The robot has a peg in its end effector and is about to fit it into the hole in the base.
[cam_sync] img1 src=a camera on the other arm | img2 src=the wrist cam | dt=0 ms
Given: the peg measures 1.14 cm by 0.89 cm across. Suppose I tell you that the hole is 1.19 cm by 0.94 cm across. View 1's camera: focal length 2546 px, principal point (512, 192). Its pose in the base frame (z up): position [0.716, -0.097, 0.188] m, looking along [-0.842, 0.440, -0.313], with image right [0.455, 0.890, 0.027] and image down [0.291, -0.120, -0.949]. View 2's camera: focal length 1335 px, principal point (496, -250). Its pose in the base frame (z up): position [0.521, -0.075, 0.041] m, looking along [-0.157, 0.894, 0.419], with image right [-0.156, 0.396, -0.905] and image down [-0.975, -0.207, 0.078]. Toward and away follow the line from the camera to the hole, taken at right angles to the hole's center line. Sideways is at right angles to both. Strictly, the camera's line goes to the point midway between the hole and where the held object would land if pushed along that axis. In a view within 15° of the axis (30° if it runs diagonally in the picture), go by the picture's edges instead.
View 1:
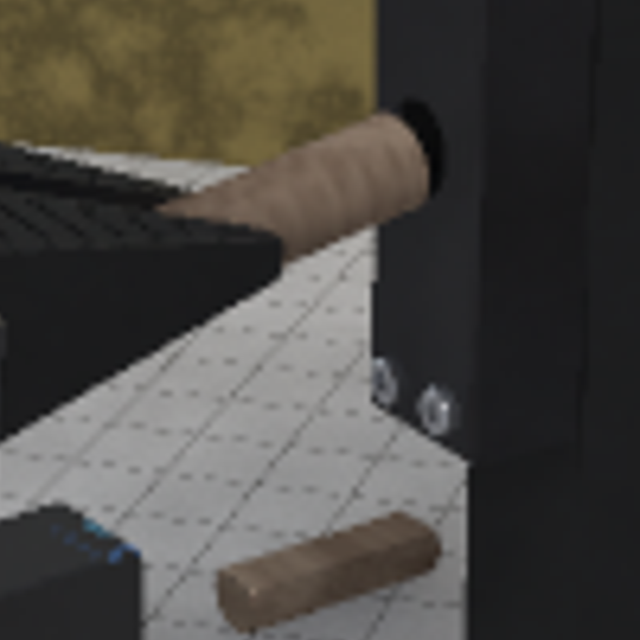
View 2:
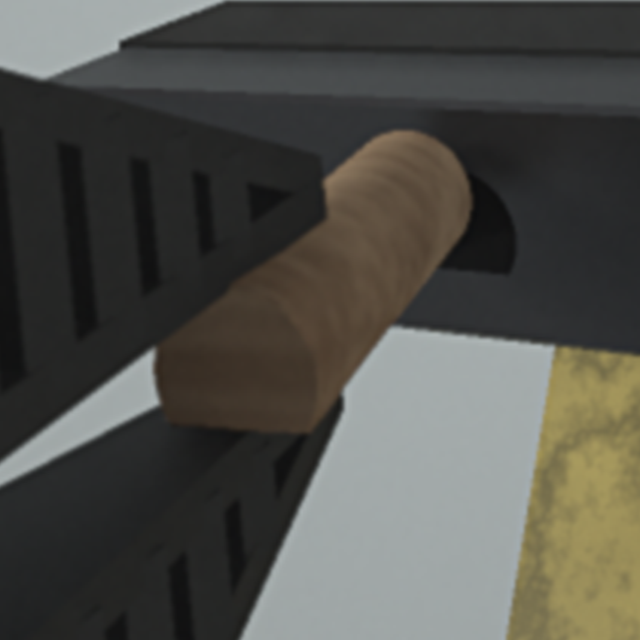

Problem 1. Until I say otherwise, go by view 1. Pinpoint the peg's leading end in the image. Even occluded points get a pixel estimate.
(399, 159)
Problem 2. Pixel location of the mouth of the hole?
(417, 148)
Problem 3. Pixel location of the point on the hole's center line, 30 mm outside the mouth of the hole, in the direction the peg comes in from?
(190, 189)
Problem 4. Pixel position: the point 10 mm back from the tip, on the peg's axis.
(328, 190)
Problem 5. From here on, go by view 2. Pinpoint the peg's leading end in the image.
(408, 195)
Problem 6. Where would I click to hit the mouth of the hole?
(457, 233)
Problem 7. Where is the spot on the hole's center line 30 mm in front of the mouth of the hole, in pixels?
(271, 396)
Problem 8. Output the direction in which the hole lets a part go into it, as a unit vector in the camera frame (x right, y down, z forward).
[0.42, -0.06, 0.91]
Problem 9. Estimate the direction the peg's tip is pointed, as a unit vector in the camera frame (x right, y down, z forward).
[0.24, 0.01, 0.97]
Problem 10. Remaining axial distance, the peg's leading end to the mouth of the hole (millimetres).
6 mm
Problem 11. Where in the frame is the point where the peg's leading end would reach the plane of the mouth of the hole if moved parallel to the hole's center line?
(440, 171)
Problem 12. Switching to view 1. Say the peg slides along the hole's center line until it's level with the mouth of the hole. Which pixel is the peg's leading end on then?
(445, 151)
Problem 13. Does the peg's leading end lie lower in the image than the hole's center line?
Yes
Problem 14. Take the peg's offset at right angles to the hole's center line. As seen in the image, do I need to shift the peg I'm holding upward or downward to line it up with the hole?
upward
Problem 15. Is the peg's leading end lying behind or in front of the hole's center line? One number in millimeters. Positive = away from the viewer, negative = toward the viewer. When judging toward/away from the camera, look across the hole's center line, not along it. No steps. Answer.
-6
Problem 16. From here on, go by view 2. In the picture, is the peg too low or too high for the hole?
It's too high in the picture.
